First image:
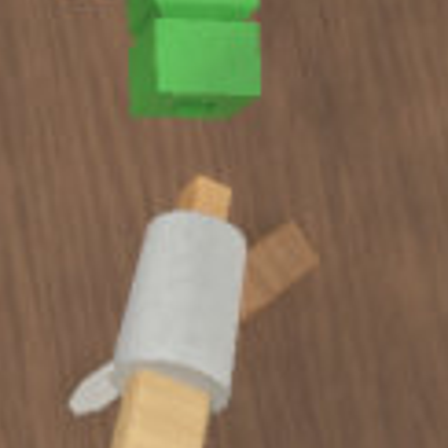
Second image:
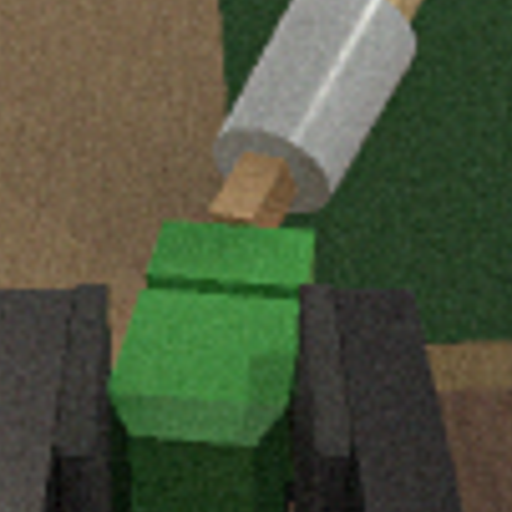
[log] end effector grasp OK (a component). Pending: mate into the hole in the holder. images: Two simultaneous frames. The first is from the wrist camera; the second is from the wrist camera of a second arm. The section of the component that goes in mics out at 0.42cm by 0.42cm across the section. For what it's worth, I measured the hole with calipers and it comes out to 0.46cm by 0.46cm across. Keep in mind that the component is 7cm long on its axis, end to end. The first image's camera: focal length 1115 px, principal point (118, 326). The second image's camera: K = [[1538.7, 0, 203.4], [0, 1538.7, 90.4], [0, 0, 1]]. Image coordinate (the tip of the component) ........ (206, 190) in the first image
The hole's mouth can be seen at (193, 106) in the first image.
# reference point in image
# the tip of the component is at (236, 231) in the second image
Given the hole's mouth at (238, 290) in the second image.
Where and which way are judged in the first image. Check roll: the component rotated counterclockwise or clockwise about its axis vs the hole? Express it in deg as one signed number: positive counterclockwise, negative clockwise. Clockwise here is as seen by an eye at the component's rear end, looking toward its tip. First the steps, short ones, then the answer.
Across its tip, its midline runs from (190, 182) to (222, 197)
Matched to the hole, that would run from (189, 184) to (223, 195)
So it's rolled about 10° clockwise
Answer: -10
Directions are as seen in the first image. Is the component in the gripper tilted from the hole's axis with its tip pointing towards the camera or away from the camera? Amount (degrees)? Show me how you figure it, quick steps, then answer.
If it were straight, the component would be seen about 81° from end-on
It's seen about 54° from end-on
Its rear end leans 81 - 54 = 27° towards the camera, so its tip points away from the camera
Answer: Away, 27 degrees
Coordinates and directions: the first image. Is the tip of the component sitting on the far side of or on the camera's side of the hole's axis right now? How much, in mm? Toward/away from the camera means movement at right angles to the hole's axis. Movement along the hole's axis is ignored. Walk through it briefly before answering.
The first image: tip at (206, 190), hole at (193, 106)
The second image: tip at (236, 231), hole at (238, 290)
Let g be the gap along the axis, d the offset away from the first image's camera, and s the offset to the right in the first image
s ≈ 1.2 mm
In the first image it looks 9.3 mm out along the axis: 0.97 g + 0.23 d = 9.3
In the second image it looks 4.7 mm out along the axis: 0.55 g - 0.83 d + 0.11 s = 4.7
Solving: g = 9.4 mm, d = 0.7 mm
Answer: Far side, 0.7 mm
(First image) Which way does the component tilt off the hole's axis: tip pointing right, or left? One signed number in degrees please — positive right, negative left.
10
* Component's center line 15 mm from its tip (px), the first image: (184, 302)
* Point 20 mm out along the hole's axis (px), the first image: (198, 283)
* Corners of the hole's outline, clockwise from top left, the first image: (168, 110), (179, 101), (219, 102), (206, 111)
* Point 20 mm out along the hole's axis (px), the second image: (266, 170)
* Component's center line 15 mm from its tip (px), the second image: (307, 106)
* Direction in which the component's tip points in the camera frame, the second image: [-0.44, 0.69, -0.57]
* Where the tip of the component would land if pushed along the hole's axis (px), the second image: (221, 291)
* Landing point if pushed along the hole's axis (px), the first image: (203, 107)
